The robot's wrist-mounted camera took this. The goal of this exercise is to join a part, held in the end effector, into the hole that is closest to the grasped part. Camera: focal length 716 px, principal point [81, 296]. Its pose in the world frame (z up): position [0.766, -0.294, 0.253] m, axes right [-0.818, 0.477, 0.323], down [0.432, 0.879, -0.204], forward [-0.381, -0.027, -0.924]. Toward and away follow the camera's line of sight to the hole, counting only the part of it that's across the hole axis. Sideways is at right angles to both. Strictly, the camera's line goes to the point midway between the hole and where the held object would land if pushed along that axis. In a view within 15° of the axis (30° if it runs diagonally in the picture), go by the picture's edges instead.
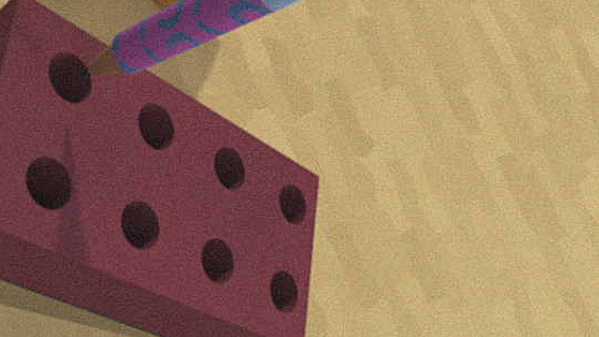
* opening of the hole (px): [70, 77]
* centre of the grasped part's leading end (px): [81, 75]
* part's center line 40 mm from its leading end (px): [194, 20]
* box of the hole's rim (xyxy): [48, 52, 91, 103]
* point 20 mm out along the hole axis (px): [115, 48]
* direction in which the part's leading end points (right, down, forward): [-0.63, 0.06, 0.77]
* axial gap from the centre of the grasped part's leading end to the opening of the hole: 7.1 mm
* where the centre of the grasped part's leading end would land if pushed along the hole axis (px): [66, 84]
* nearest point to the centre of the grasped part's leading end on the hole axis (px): [85, 68]
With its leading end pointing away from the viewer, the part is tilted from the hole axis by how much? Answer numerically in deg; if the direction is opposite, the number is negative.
-1
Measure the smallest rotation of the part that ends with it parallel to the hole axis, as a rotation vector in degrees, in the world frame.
[4, 2, 1]
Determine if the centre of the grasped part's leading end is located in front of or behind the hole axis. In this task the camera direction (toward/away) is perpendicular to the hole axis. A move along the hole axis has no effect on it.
in front
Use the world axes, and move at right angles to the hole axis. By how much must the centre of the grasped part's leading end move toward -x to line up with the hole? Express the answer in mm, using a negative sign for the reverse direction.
+2.4
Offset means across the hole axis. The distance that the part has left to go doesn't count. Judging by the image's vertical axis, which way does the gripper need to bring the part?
Up
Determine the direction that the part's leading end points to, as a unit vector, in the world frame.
[0.25, -0.26, -0.93]
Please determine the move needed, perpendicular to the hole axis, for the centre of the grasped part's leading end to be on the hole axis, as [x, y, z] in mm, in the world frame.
[-2.4, -1.5, -0.3]
